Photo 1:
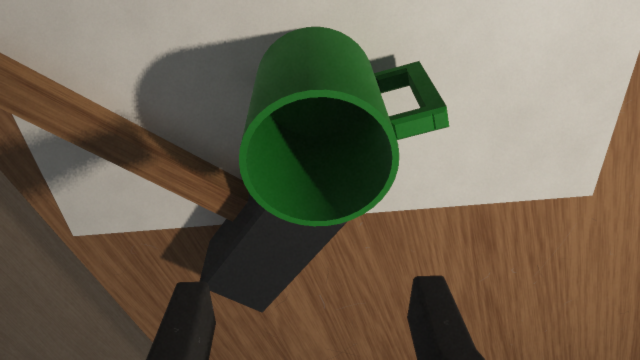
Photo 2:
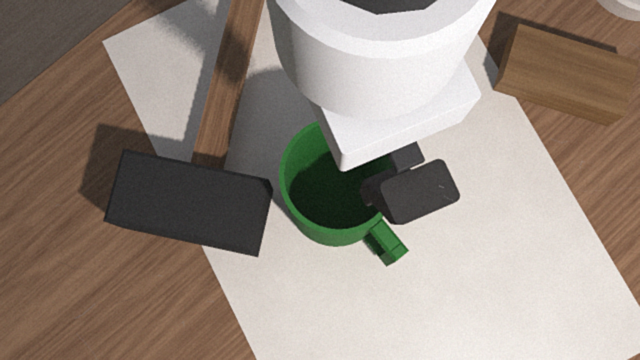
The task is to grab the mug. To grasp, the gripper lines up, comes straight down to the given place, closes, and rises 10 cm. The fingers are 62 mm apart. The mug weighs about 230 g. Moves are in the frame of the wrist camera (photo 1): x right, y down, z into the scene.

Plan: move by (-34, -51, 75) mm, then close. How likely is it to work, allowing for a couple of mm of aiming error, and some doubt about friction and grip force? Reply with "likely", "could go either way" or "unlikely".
could go either way

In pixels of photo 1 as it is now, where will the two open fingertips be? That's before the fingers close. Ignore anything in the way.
(178, 154) and (308, 151)
